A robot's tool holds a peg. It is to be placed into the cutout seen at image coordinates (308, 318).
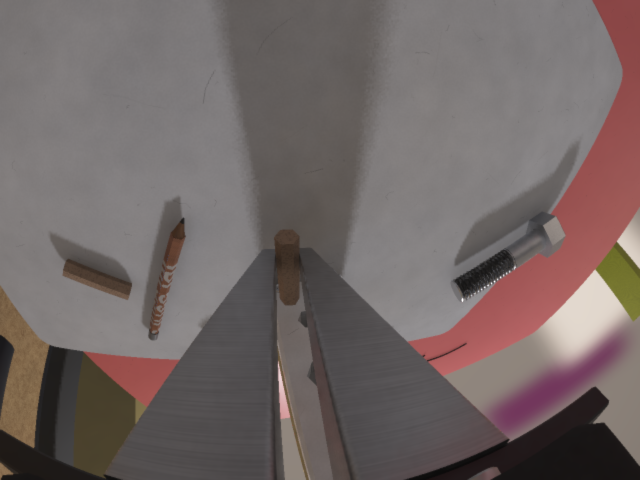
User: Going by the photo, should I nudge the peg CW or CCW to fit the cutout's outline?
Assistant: Nudge it 7° CCW.

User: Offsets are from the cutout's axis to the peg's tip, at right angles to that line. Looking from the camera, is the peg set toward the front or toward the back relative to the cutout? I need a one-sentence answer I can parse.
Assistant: It is set toward the back.

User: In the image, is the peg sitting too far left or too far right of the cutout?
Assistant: Left

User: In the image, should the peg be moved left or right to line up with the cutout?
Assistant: Right

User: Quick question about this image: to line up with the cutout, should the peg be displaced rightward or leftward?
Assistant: It should be displaced rightward.
